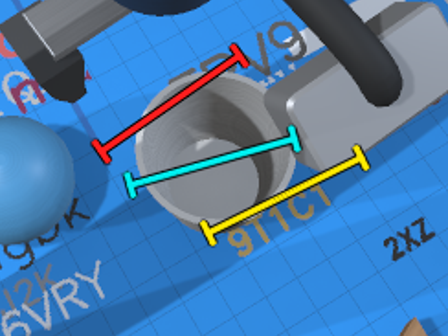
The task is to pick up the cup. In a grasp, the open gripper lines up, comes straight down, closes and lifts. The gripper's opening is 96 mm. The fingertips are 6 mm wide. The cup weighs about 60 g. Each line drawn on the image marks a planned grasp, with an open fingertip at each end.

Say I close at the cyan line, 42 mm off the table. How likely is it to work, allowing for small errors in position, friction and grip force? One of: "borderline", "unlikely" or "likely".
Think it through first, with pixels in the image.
Open fingertips: [130, 185] and [294, 138]
Way in: clear.
The fingers overlap it by 29 mm from their tips.
Width at the pads: 85 mm
Once gripped, the pads press on it about 10° from head-on.
Weight: about 60 g
Center of mass: [214, 167], 4 mm horizontally from the middle of where it's gripped
The pads can hold that.
Answer: likely
